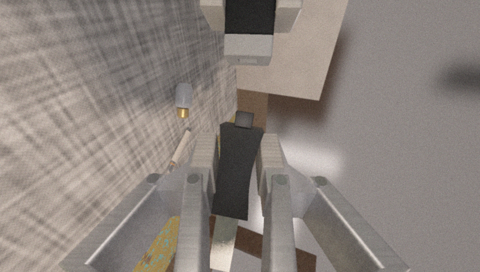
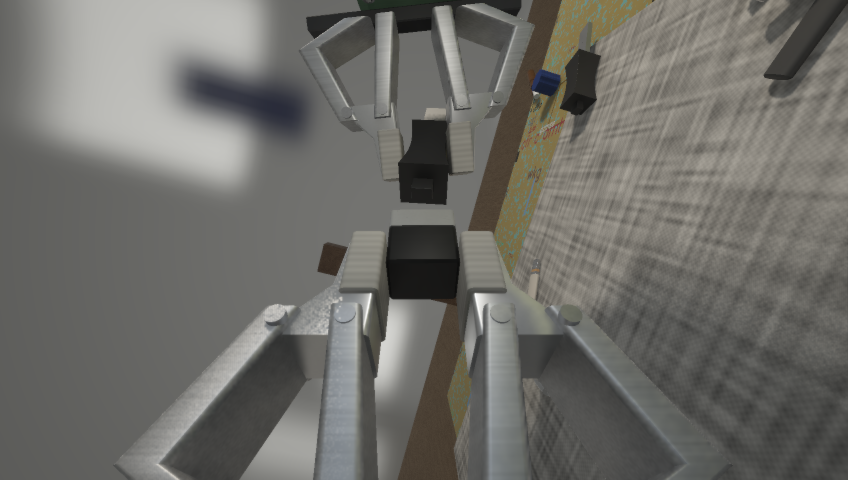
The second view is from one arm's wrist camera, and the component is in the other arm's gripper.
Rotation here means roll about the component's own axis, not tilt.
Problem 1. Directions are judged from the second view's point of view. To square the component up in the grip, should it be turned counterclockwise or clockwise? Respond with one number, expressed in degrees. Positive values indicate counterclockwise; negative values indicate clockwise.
+4.8
